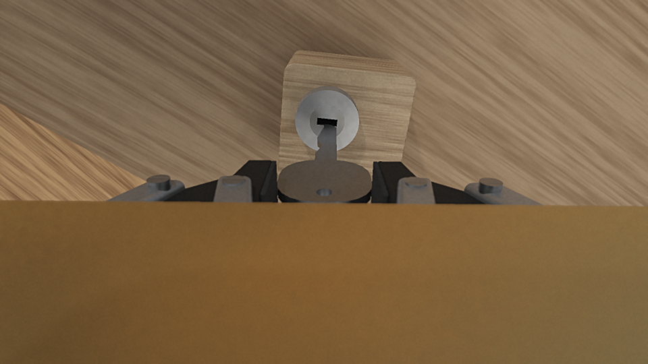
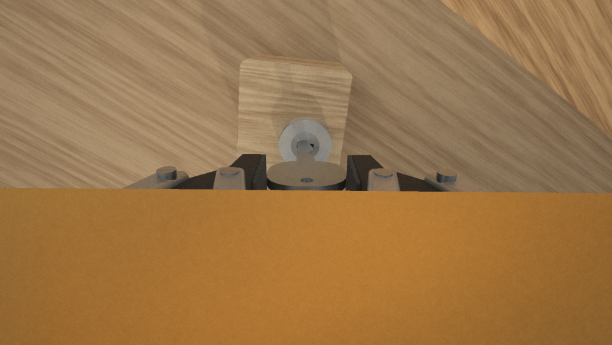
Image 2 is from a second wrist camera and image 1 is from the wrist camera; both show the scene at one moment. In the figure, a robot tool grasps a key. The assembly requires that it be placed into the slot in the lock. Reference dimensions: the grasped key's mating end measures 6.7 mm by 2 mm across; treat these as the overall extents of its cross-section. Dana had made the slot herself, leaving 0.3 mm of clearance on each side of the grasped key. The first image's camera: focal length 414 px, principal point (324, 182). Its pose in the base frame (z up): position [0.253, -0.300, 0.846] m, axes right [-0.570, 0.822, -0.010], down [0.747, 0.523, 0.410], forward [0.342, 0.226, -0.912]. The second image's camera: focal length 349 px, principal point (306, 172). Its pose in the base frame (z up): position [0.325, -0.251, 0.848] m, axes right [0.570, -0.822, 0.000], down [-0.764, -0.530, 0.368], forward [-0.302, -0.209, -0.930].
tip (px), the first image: (326, 127)
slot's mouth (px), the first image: (327, 122)
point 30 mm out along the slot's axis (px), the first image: (326, 150)
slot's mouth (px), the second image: (305, 146)
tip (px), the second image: (305, 142)
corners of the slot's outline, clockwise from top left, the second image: (297, 142), (313, 144), (313, 149), (296, 147)
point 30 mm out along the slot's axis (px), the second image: (304, 170)
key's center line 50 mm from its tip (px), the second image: (306, 181)
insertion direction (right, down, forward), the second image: [0.00, -0.37, 0.93]
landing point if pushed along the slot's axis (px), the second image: (305, 142)
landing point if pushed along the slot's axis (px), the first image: (326, 126)

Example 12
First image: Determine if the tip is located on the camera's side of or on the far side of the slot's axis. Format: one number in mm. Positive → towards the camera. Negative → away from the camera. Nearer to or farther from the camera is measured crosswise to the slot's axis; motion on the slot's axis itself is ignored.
-1.8

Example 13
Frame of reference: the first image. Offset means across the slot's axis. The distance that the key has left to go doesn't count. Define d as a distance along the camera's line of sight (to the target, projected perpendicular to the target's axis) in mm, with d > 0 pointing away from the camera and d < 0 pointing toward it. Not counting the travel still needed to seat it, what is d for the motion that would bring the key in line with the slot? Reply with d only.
-1.8

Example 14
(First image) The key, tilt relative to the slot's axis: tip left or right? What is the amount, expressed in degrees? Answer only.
right, 1°

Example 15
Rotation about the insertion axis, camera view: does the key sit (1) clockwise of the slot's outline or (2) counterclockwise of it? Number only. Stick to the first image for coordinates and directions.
2

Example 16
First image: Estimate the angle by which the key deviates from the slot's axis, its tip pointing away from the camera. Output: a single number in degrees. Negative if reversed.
-3
